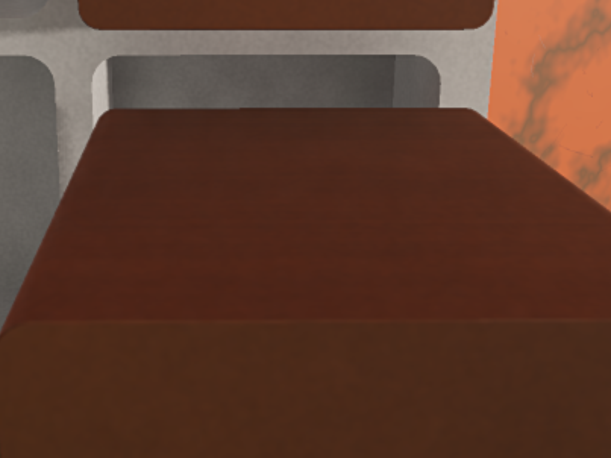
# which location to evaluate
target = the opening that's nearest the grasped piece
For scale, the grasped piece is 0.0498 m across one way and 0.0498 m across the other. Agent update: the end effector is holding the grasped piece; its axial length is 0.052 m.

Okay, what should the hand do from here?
It's lined up and straight, so guide it straight in.
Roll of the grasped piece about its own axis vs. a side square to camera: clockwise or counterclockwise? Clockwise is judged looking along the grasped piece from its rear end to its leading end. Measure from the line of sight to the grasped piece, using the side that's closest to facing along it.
clockwise
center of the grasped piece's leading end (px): (285, 285)
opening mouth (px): (263, 219)
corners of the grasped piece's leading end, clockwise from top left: (95, 108), (485, 107), (455, 443), (106, 445)
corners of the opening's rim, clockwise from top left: (90, 55), (443, 54), (419, 366), (101, 367)
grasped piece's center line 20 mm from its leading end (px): (305, 372)
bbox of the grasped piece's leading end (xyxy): [95, 107, 485, 445]
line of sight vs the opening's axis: 24°
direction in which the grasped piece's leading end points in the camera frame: [-0.01, -0.24, 0.97]
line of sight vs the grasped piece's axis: 28°
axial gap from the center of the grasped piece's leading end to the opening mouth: 20.9 mm
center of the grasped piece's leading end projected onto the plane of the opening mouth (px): (271, 223)
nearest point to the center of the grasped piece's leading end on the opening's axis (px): (276, 280)
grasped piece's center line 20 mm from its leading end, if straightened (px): (305, 373)
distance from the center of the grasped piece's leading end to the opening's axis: 1.4 mm
